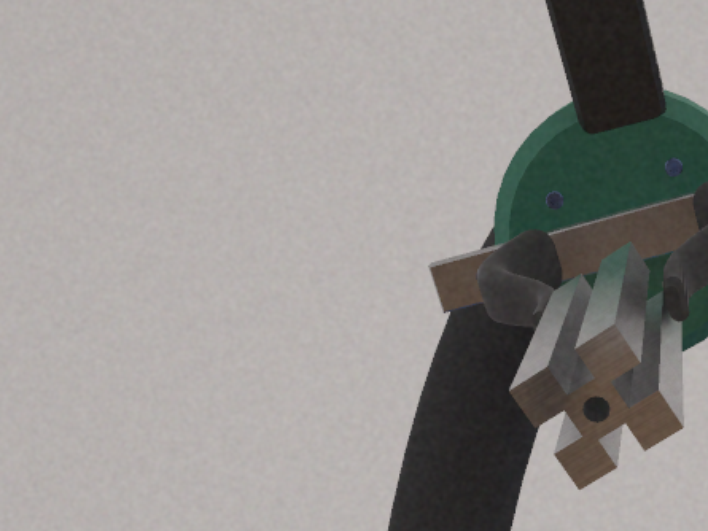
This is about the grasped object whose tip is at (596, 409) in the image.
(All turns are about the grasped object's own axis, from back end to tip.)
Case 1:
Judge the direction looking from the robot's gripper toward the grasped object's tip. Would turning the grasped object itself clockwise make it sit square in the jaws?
no
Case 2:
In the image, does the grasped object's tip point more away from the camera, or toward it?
toward
